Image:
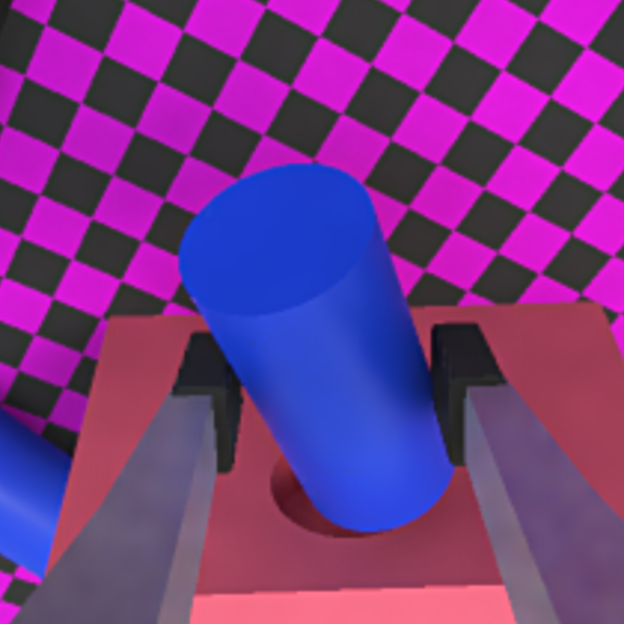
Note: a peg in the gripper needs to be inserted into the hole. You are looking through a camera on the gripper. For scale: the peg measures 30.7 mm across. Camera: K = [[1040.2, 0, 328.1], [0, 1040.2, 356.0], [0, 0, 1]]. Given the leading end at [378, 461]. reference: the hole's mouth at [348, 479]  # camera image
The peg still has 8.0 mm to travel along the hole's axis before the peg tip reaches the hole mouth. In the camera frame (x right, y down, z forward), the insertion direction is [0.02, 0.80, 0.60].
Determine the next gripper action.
Tilt the peg's rear end 14.3° right and 15.3° to the far side, pivoting on its leading end. Shift the peg 5.9 mm left and 3.1 mm to the far side. Then push it straight in.
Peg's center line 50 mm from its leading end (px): [304, 299]
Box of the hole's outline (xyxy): [270, 428, 427, 537]
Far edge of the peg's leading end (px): [372, 398]
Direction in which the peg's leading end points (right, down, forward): [0.27, 0.59, 0.76]
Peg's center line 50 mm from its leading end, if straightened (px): [380, 240]
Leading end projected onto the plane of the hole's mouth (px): [378, 490]
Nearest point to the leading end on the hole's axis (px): [348, 450]
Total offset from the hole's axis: 6.7 mm
